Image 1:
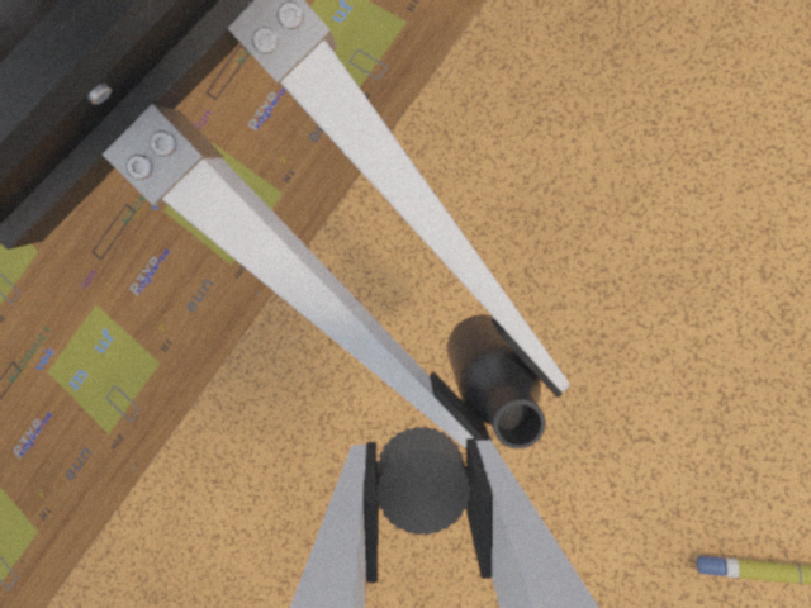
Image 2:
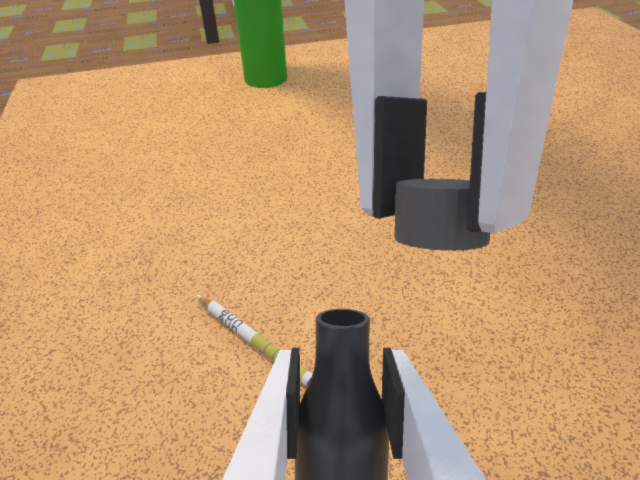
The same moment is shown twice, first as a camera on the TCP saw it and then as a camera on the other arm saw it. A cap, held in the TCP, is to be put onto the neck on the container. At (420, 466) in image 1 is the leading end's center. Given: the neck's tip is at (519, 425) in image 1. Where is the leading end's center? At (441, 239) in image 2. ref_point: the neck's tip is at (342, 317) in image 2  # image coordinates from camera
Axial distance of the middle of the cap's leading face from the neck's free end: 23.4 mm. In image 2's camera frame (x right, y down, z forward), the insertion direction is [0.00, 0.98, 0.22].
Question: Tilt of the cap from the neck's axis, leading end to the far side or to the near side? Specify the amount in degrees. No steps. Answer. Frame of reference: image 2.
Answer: 0°
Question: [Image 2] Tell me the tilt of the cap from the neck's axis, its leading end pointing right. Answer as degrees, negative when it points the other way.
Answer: 0
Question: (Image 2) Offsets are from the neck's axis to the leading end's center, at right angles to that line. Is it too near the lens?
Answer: Yes
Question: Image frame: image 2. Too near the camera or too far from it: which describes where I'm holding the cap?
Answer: Too near the camera.
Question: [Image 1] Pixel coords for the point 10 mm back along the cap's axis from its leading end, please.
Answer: (423, 489)
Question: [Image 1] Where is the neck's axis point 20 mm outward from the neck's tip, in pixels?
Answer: (537, 460)
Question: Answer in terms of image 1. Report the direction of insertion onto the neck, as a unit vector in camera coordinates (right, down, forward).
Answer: [-0.03, -0.22, 0.98]
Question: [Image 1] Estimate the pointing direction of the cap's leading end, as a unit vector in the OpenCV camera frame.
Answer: [-0.03, -0.22, 0.98]
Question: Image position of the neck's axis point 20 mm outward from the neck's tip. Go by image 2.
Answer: (343, 237)
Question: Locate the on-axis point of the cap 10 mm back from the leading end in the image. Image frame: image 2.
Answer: (443, 190)
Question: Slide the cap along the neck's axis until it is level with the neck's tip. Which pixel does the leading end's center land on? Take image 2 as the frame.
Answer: (435, 348)
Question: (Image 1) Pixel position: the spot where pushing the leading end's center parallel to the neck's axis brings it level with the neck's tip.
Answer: (415, 423)
